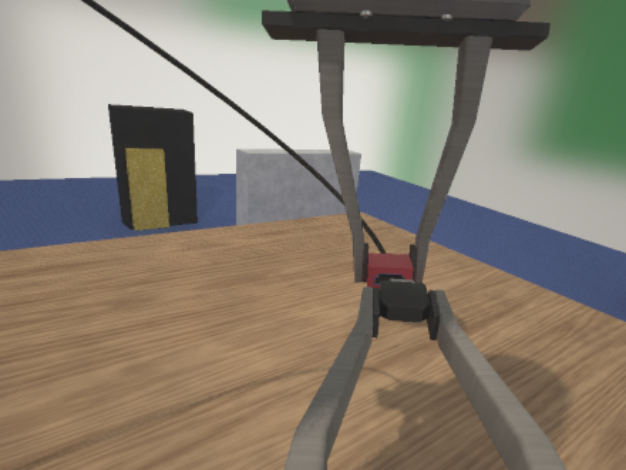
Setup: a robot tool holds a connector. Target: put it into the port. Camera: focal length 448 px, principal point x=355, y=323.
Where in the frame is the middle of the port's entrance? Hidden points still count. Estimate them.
x=389, y=279

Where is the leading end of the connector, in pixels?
x=401, y=283

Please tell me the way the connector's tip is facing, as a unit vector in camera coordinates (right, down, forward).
[0.05, -0.42, 0.90]

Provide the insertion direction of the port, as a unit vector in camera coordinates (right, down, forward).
[0.01, -0.43, 0.90]

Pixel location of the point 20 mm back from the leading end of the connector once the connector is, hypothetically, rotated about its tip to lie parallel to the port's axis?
x=404, y=300

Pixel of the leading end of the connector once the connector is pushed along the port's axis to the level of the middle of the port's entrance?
x=398, y=272

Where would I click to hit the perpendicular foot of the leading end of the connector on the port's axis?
x=391, y=291

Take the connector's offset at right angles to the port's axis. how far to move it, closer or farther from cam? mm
farther, 2.8 mm

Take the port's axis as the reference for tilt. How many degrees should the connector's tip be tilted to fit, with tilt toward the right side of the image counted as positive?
-2°

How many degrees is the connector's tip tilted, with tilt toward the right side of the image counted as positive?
2°

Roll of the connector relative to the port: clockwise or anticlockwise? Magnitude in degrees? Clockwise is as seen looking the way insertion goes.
1° clockwise

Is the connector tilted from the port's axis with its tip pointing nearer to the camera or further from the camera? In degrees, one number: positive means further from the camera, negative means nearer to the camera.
1
